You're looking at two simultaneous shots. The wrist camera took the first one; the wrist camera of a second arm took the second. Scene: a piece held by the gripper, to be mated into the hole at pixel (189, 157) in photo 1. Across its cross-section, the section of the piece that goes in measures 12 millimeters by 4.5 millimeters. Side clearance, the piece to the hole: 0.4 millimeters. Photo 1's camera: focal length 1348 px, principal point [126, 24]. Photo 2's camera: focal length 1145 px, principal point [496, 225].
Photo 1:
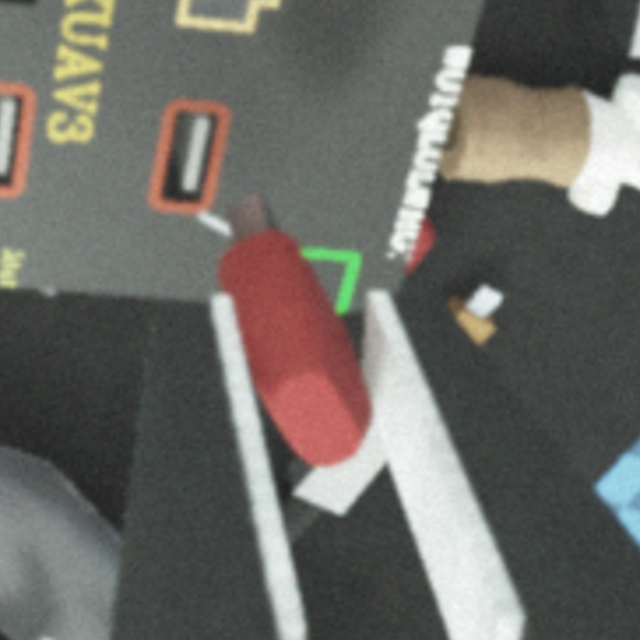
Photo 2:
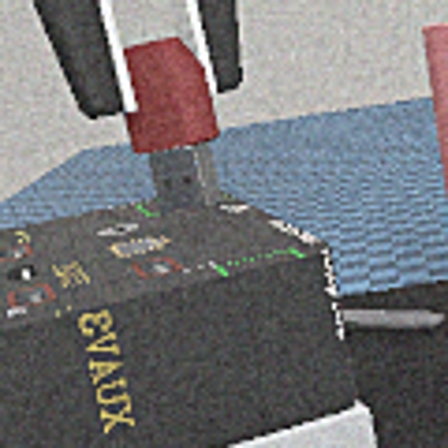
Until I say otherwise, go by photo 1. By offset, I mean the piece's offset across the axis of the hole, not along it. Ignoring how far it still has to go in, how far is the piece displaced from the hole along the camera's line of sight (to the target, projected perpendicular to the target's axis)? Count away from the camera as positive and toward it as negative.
+6.6 mm
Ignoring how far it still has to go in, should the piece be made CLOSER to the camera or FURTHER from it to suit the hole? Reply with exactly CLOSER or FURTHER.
CLOSER
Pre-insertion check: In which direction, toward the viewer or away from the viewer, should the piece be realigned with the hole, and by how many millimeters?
Toward the viewer, 6.6 mm
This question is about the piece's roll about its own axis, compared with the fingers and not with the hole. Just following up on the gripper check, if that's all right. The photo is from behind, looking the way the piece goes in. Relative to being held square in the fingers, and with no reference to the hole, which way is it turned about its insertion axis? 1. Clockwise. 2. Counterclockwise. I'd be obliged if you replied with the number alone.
2
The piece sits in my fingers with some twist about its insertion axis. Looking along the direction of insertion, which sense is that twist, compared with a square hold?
Counterclockwise
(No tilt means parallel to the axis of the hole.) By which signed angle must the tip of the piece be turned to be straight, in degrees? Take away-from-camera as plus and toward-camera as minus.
-4.7°
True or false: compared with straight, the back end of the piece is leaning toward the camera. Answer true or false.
true
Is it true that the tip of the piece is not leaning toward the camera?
Yes
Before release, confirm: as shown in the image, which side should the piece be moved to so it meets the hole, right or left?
Left
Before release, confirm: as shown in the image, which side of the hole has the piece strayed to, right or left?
Right
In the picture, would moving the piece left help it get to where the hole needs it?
Yes
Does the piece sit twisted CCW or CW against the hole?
It sits twisted 36.4° CCW.
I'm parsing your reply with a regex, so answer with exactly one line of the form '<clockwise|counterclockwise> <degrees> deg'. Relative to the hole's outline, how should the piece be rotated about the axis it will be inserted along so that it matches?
clockwise 36.4 deg
